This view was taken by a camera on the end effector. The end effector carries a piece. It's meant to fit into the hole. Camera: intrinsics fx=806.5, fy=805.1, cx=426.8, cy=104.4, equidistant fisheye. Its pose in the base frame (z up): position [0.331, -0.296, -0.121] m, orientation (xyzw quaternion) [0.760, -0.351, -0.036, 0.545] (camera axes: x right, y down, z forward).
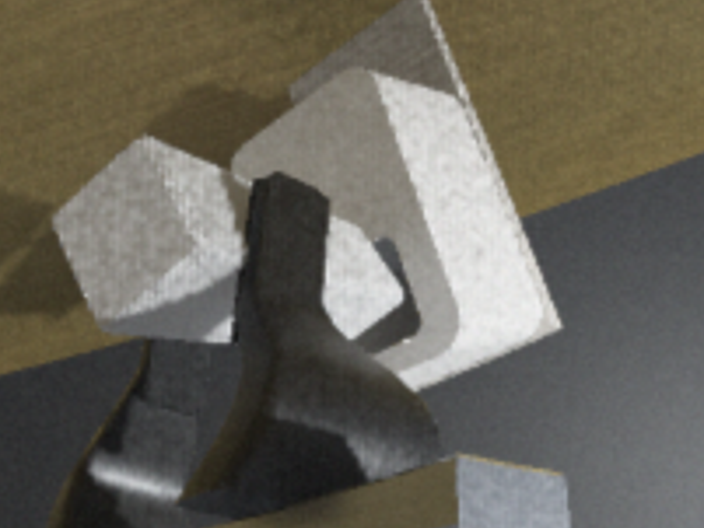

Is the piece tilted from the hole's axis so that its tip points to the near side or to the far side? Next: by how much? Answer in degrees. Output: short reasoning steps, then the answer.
Tip at [345, 287]
50 mm back along its center line: [213, 256]
If it were straight, that would be at [143, 289]
The difference has a component of 58.0 px to the near side
At about 3.86 px/mm, that's 58.0 / 3.86 = 15.0 mm
Its back end leans asin(15.0 / 50) = 17° that way, so its tip points to the far side
=> far side, 17 degrees
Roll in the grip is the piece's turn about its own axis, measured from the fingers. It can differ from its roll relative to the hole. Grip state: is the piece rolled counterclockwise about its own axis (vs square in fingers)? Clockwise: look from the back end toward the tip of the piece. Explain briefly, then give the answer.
Across its tip, its midline runs from [313, 312] to [378, 261]
Square in the fingers, that would run from [308, 303] to [383, 271]
So it's rolled about 15° counterclockwise
=> yes
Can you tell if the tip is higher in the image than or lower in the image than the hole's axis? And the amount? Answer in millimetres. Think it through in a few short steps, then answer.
Tip at [345, 287], hole at [368, 300]
Gap along the axis ≈ 9.3 mm
Pushed straight in, it lands at [374, 286]
Its miss has a component of 13.2 px toward the top of the picture
Scale that way ≈ 4.62 px/mm
Offset = 13.2 / 4.62 = 2.9 mm
=> higher, 2.9 mm
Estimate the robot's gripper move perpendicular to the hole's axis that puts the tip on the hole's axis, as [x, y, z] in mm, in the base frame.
[-2.7, 0.0, 2.1]
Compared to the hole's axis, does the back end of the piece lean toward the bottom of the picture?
no
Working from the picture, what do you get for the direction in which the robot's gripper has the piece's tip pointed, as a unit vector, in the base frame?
[-0.31, -0.95, -0.01]
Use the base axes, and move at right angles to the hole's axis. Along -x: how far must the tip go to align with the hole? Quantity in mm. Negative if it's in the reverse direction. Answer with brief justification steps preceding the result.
Move toward the bottom of the picture ≈ 2.8 mm, along [-0.34, 0.00, 0.94]
Move to the far side ≈ 1.8 mm, along [-0.94, 0.00, -0.34]
x: 2.8 × -0.34 + 1.8 × -0.94 = -2.6 mm
=> 2.6
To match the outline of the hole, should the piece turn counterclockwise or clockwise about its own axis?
clockwise
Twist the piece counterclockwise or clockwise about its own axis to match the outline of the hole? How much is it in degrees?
clockwise, 15 degrees
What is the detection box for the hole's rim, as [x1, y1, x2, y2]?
[318, 232, 424, 365]
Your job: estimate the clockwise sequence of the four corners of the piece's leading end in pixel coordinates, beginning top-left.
[292, 278], [355, 228], [402, 296], [335, 347]
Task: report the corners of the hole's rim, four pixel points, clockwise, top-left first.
[318, 272], [389, 232], [424, 330], [347, 365]
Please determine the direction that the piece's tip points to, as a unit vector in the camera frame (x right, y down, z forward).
[0.30, 0.30, 0.91]
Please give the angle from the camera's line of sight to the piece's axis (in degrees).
24 degrees
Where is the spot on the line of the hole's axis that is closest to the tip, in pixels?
[339, 301]
